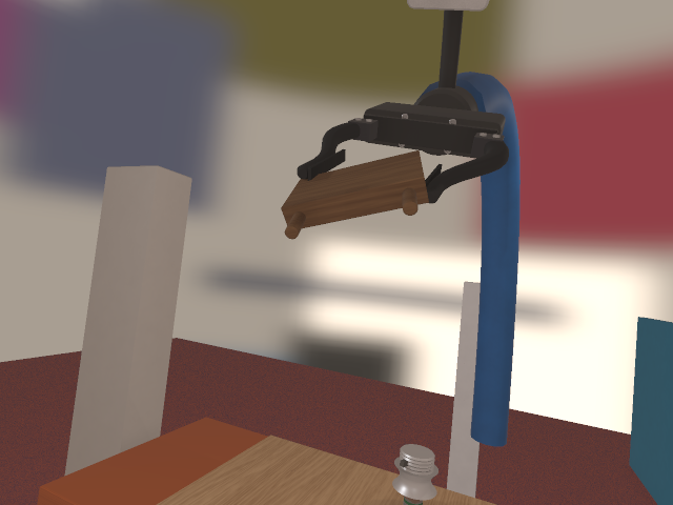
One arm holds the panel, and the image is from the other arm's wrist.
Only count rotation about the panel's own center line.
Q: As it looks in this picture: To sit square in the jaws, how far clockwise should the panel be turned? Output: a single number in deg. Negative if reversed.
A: 17.8
